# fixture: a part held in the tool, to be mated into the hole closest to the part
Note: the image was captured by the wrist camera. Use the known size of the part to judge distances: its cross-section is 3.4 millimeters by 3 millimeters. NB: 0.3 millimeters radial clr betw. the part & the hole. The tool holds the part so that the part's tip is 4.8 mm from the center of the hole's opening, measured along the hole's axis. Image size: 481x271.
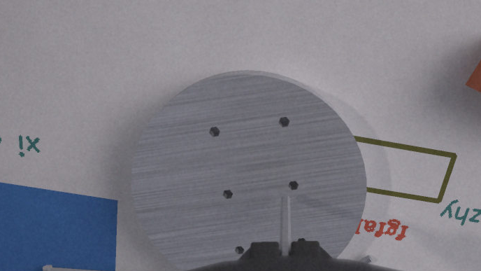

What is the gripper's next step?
Swing the part's tail end 3 deg farther from the camera, pivoting on its leading end. Twist it 7 deg counterclockwise, as seen from its tail end. Move the part 3.3 mm right and 3.1 mm closer to the camera. Then guide it straight in.
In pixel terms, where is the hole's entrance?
(293, 185)
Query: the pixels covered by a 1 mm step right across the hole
2.6
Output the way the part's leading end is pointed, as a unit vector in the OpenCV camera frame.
[-0.01, -0.35, 0.94]
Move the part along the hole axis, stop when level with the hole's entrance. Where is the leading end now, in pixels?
(285, 193)
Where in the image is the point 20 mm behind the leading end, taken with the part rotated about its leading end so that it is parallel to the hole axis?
(286, 222)
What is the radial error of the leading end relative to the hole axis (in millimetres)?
4.5
